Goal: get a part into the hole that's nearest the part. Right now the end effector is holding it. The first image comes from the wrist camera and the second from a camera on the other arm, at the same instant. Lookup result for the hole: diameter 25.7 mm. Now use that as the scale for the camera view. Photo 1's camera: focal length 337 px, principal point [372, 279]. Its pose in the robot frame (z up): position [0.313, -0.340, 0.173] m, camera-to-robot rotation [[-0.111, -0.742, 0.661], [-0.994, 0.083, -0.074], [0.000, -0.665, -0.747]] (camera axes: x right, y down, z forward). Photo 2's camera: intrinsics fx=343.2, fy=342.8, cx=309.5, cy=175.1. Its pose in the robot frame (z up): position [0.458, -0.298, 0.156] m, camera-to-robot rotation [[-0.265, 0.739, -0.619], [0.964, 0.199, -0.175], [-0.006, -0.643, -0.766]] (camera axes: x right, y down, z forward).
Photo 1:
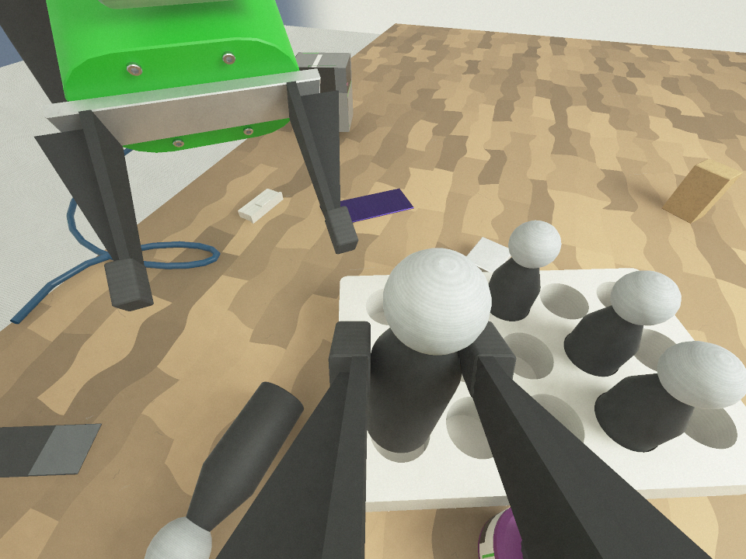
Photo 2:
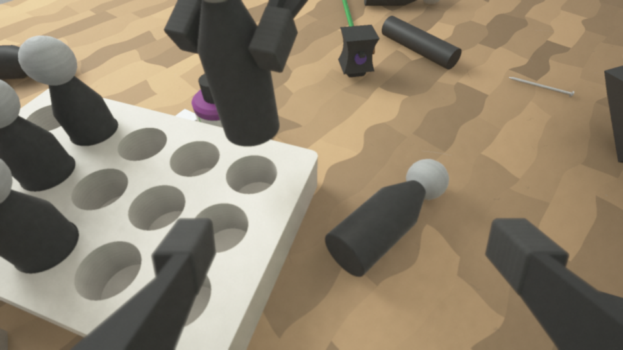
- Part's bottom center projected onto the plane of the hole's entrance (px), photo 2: [259, 169]
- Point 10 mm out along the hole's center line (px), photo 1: [401, 420]
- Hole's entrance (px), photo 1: [399, 429]
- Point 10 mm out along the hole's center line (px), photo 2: [248, 160]
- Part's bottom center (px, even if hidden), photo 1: [398, 415]
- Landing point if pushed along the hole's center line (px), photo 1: [394, 439]
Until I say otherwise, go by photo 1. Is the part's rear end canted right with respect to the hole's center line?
Yes
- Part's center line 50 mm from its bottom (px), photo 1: [422, 341]
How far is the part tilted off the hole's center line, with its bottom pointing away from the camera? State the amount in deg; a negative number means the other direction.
-1
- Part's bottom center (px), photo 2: [252, 128]
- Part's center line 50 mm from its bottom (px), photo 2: [224, 15]
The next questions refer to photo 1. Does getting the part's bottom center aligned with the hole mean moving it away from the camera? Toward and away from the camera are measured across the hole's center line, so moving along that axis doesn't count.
Yes
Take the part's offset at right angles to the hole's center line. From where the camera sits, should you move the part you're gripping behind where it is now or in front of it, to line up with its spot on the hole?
Behind
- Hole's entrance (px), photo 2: [251, 173]
